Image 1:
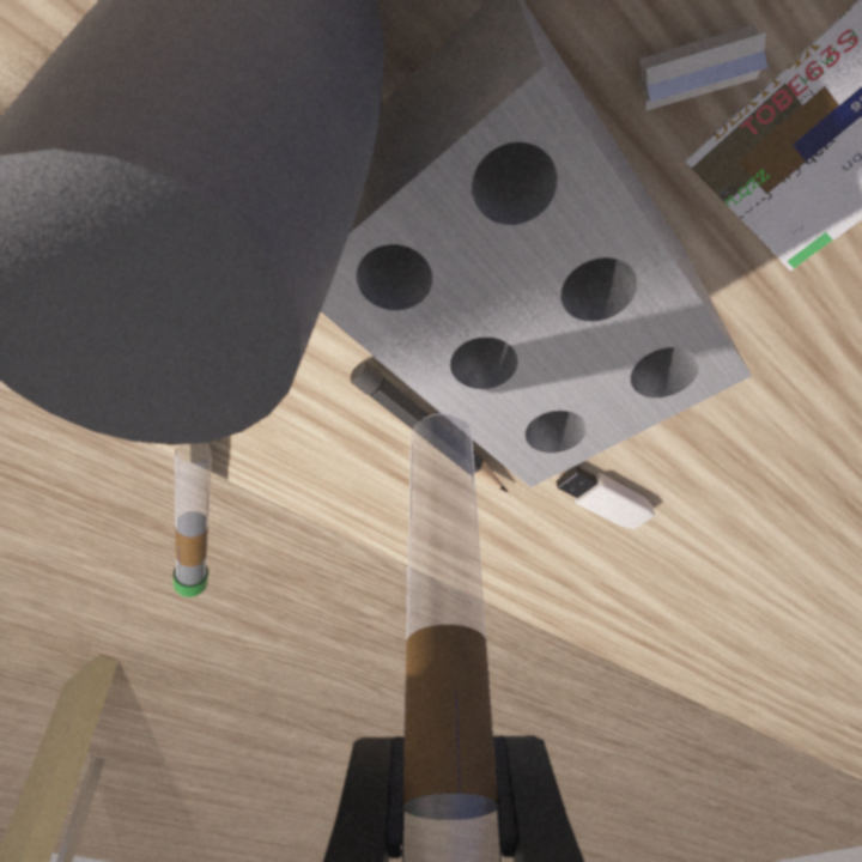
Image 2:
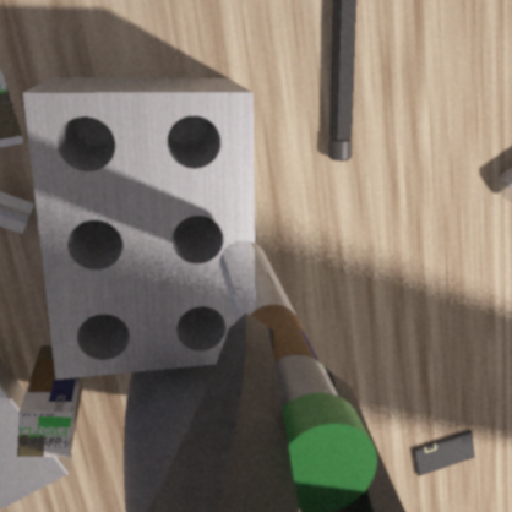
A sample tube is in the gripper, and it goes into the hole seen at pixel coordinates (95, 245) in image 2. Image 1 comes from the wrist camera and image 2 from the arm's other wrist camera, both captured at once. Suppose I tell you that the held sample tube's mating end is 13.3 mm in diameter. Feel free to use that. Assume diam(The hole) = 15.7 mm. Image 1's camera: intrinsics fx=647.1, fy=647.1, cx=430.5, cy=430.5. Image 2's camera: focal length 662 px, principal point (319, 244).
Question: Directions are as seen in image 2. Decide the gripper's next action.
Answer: Shift the sample tube 41 mm left and 4 mm toward the camera. Then slide it straight in.
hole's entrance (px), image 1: (598, 290)
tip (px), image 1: (441, 433)
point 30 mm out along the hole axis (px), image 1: (630, 387)
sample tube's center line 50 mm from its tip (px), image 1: (446, 652)
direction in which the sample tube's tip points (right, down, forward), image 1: [-0.01, -0.72, 0.70]
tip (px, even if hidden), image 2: (242, 261)
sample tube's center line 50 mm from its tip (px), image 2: (272, 335)
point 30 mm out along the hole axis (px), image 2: (87, 280)
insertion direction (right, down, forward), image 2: [-0.24, -0.30, 0.92]
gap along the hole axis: 16 mm
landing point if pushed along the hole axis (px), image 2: (235, 244)
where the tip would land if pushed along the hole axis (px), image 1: (440, 383)
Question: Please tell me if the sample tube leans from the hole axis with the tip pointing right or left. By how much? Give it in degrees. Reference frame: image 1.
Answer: 0°
